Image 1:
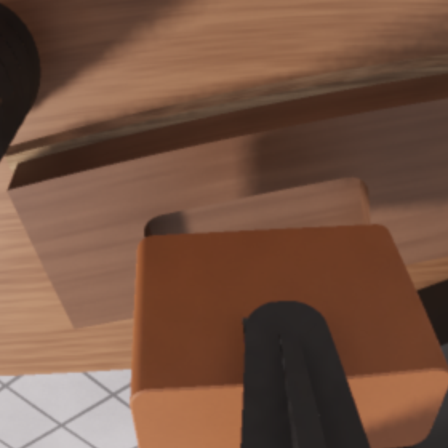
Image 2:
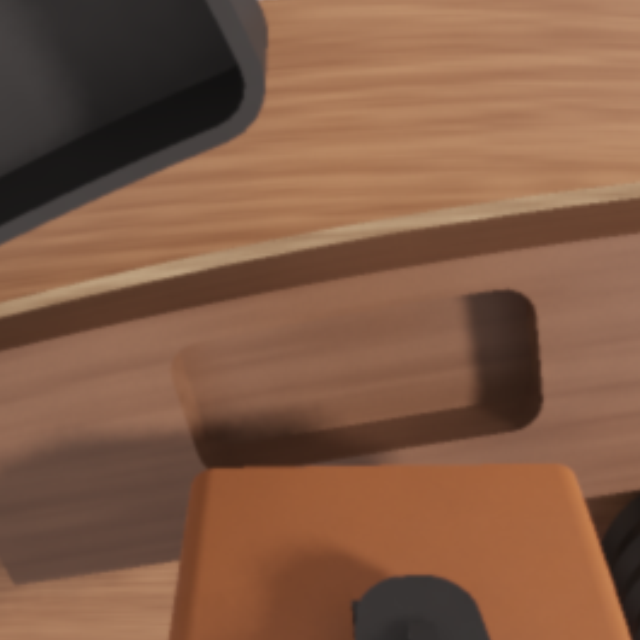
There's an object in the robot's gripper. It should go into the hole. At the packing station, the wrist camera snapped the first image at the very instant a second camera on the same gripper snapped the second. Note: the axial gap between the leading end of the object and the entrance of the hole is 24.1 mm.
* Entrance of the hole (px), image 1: (261, 238)
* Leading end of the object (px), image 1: (265, 271)
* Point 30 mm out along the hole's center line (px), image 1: (277, 318)
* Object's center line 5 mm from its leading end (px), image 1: (268, 285)
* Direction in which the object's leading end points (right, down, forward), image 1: [-0.02, -0.65, 0.76]
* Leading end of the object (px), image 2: (384, 527)
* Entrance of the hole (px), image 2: (360, 387)
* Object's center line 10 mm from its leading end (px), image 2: (388, 574)
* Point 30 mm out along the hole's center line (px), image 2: (371, 505)
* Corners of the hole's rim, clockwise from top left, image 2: (161, 350), (534, 284), (544, 426), (207, 481)
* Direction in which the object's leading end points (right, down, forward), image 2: [0.04, -0.66, 0.75]
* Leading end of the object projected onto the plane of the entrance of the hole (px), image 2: (374, 433)
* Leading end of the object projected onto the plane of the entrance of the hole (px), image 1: (253, 209)

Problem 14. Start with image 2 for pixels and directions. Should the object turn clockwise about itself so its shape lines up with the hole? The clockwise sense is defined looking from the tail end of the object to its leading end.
No

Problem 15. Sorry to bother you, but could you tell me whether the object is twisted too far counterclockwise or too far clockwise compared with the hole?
Clockwise

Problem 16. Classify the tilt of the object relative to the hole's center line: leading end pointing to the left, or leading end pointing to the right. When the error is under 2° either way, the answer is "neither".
neither

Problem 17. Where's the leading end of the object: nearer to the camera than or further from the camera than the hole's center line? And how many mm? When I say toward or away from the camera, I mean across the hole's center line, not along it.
9.4 mm further

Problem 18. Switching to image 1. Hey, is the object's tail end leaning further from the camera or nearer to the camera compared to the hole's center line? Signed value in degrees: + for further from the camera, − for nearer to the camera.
0.0

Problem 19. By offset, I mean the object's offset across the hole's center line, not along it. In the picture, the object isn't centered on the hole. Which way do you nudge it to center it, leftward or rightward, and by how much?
Rightward, 0.6 mm

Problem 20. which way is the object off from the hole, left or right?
left
